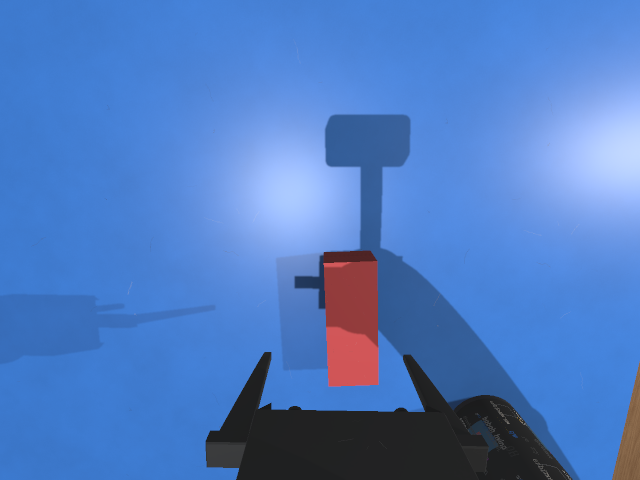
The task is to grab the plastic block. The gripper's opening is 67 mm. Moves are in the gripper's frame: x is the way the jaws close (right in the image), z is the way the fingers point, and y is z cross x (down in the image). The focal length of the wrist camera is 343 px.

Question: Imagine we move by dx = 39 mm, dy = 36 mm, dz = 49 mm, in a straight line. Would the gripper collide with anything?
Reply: No

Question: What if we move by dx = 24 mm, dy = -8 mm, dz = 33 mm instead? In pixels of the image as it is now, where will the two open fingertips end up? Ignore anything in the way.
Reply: [320, 314] and [431, 316]

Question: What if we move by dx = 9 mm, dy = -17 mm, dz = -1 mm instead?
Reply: [289, 324] and [424, 326]

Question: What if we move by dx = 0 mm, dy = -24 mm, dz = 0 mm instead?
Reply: [271, 310] and [406, 312]

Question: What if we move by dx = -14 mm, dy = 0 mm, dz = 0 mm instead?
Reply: [243, 354] and [375, 356]
